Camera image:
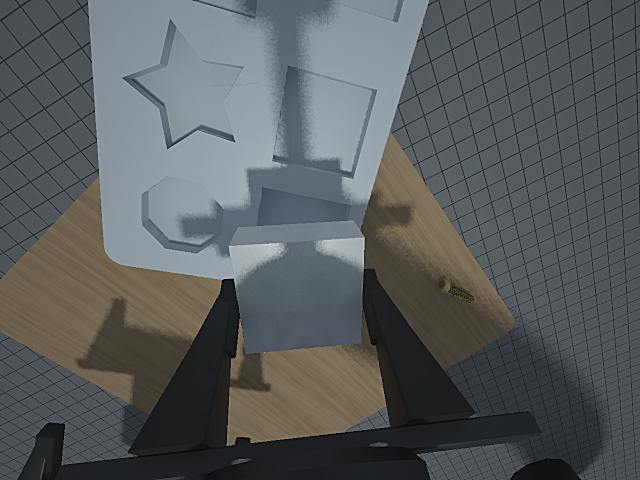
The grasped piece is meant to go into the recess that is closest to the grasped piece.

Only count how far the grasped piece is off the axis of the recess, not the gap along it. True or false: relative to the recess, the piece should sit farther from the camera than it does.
False

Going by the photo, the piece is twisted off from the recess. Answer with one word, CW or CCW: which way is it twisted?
CCW
